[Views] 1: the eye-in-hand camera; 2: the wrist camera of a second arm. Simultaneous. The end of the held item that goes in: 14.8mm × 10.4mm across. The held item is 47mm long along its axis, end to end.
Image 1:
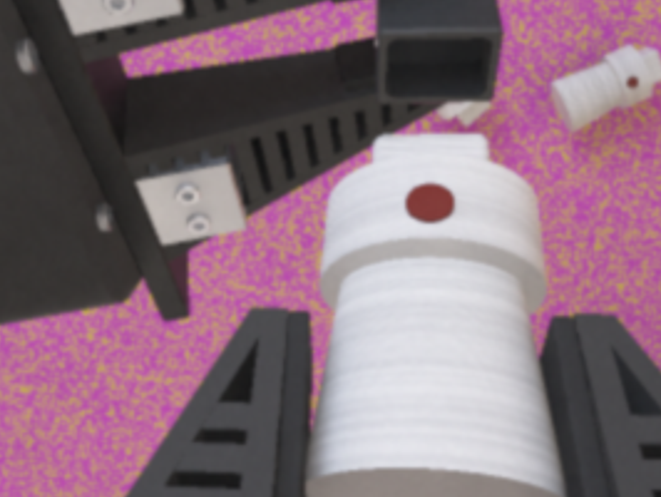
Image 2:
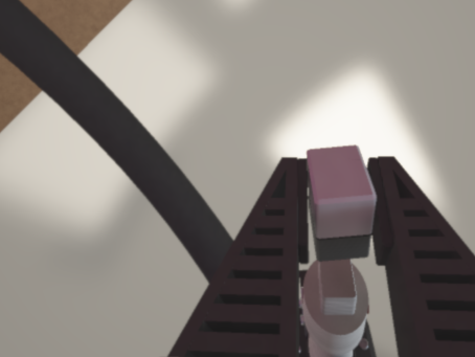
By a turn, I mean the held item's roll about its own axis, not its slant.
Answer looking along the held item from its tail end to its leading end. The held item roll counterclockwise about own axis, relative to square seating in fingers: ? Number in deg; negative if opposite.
4

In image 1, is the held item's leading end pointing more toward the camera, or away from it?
away
